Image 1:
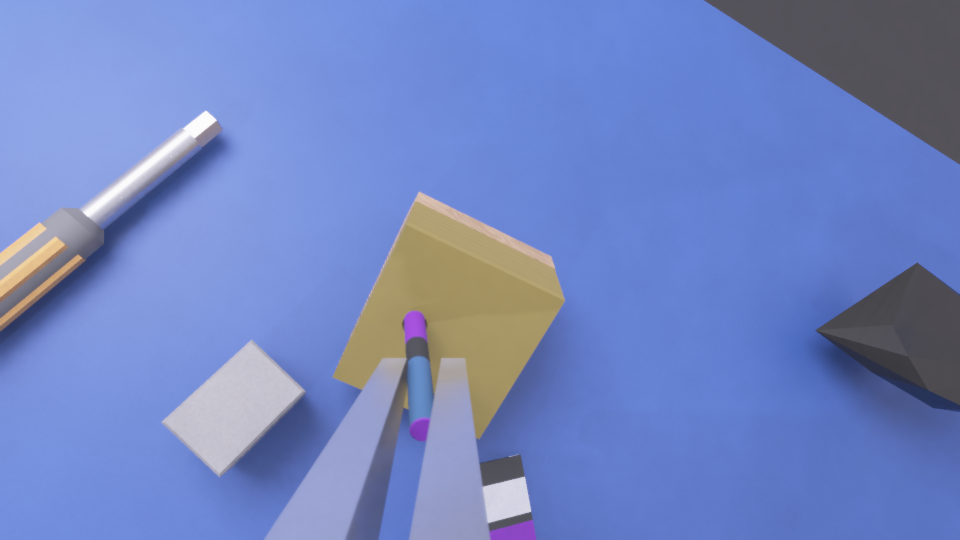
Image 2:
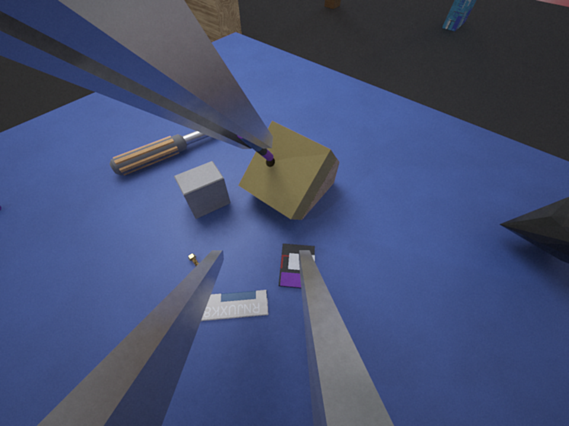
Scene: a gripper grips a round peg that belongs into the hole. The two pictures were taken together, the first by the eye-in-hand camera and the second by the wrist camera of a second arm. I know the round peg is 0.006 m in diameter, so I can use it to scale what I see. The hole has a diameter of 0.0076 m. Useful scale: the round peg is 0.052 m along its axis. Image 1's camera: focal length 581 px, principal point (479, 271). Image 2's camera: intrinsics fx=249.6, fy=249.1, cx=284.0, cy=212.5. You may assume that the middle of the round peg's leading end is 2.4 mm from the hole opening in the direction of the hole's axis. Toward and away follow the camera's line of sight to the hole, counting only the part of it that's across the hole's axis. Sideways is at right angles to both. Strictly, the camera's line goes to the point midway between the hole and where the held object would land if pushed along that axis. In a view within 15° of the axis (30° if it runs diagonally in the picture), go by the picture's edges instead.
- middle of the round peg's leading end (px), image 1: (414, 319)
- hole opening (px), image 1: (414, 325)
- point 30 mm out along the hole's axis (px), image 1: (402, 380)
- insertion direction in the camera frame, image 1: [0.00, -0.37, 0.93]
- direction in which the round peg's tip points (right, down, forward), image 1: [-0.14, -0.37, 0.92]
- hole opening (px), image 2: (270, 161)
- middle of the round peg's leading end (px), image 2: (269, 157)
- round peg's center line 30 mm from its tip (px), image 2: (255, 145)
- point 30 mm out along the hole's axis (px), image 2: (250, 150)
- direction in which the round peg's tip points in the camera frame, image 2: [0.23, 0.03, 0.97]
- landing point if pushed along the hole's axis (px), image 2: (271, 157)
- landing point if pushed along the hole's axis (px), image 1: (415, 315)
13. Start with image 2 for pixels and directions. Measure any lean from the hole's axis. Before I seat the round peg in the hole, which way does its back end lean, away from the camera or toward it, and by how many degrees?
Toward the camera, by 7.4 degrees.
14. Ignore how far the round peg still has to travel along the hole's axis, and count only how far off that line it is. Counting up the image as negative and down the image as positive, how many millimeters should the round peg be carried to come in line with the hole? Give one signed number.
+2.8 mm
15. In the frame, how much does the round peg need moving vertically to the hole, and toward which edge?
2.8 mm, toward the bottom edge
